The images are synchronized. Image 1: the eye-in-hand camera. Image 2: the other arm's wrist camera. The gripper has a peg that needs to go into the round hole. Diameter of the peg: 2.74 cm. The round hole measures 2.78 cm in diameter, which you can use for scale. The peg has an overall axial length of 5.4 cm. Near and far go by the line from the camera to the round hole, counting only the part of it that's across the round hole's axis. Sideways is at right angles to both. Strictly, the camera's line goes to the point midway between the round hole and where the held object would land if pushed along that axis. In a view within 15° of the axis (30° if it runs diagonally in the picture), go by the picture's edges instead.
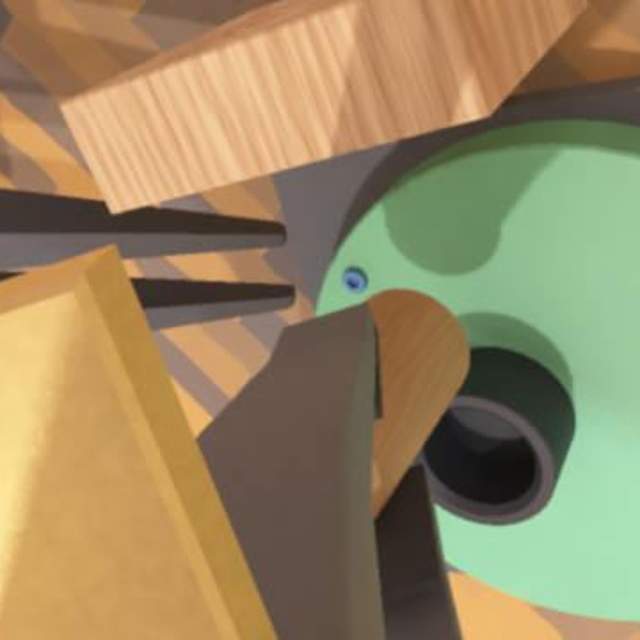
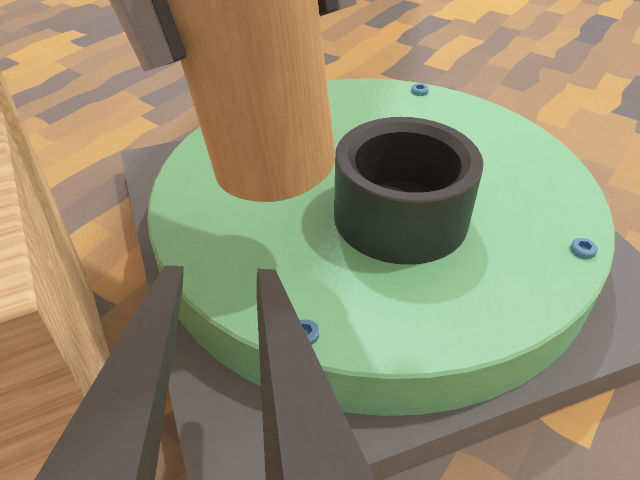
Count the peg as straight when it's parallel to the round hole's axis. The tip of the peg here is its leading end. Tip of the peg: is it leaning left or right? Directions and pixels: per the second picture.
Right.
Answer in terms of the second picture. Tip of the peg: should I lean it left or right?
Left.
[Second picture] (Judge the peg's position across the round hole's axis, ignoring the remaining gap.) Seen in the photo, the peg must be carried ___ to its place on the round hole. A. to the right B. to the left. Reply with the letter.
A
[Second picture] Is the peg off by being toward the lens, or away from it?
Toward the lens, 19 mm.
